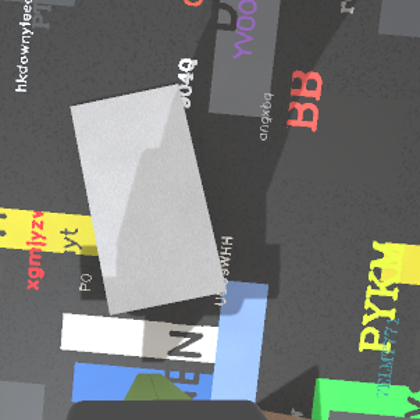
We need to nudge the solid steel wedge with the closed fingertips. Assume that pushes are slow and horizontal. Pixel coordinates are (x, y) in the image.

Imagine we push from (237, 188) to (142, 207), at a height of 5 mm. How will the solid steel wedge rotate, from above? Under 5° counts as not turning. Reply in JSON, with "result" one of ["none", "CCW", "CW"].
{"result": "CCW"}
